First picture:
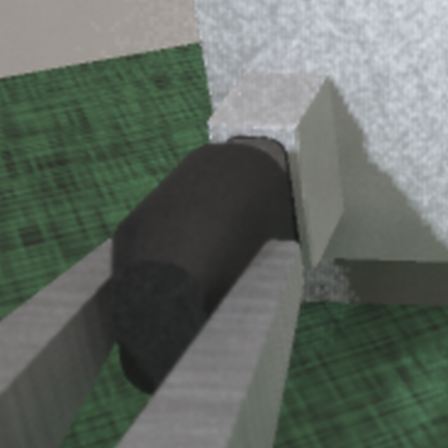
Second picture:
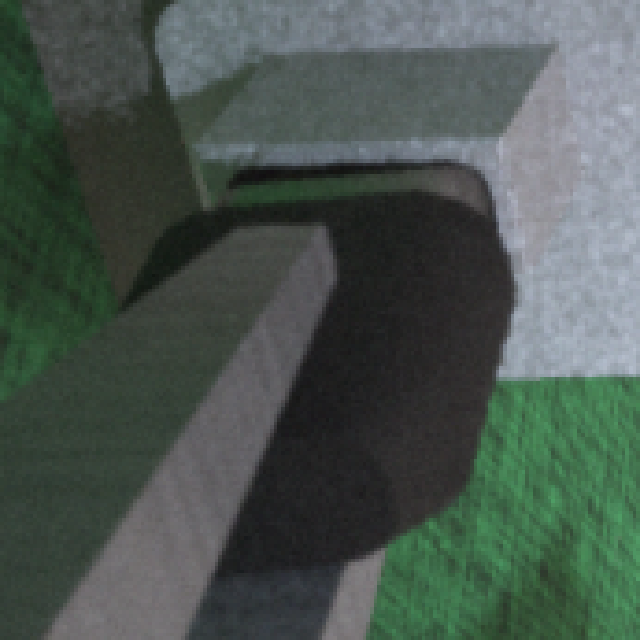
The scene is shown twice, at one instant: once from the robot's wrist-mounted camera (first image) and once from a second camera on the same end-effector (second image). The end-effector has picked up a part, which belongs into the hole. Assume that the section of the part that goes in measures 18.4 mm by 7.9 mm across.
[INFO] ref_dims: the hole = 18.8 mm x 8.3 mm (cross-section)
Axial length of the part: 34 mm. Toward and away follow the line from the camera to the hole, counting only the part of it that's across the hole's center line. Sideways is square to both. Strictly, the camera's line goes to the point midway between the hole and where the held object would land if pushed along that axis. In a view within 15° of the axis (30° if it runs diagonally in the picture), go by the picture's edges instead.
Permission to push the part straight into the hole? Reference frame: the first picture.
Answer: Not yet. Swing the part's back end 3° to the right and 7° further from the camera, pivoting on its leading end. Then slide it straight in.

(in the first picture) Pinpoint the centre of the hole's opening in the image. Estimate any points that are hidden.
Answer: [262, 198]

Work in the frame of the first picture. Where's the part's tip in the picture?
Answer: [259, 204]

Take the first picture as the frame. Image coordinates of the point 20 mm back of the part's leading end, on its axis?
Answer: [206, 272]

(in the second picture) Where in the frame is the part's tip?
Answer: [358, 222]

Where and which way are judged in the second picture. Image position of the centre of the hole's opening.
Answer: [364, 213]

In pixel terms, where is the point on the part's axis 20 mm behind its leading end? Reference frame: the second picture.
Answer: [298, 378]

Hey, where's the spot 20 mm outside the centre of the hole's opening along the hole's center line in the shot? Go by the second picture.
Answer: [262, 366]

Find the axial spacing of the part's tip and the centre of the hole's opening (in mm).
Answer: 1 mm

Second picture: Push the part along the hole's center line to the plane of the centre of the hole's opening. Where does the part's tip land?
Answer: [365, 213]

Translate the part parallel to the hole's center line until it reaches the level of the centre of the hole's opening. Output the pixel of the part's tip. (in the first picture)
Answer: [262, 198]
